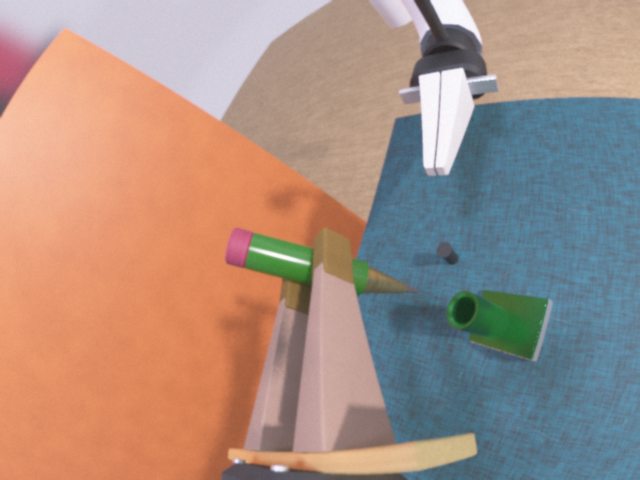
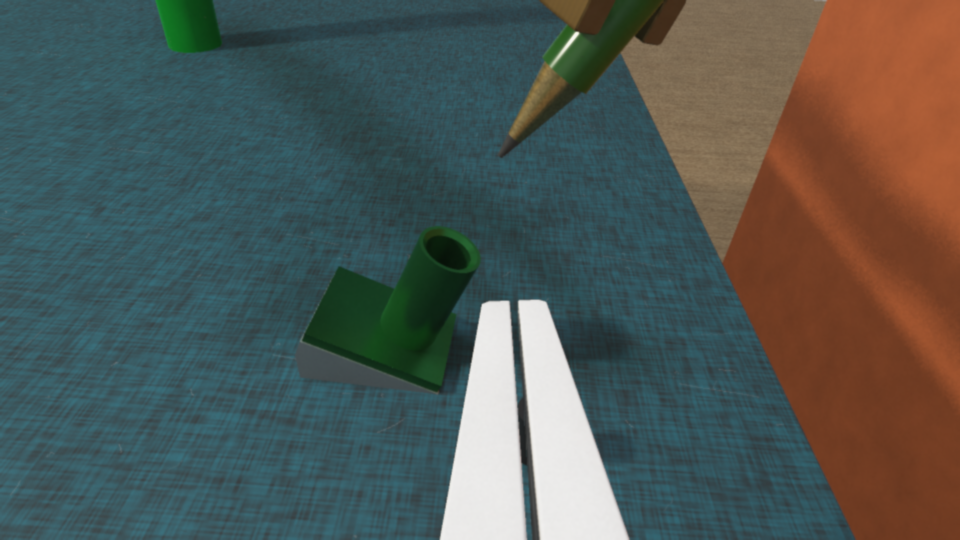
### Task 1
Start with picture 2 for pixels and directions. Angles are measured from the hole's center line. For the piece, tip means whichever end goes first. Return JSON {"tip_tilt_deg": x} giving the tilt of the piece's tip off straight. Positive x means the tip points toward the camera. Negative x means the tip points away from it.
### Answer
{"tip_tilt_deg": 9}
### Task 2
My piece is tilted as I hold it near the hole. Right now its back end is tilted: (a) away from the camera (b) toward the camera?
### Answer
a
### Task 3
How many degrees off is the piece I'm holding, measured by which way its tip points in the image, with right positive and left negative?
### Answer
-10°
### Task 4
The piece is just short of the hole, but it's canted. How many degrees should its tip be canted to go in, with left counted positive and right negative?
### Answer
-10°
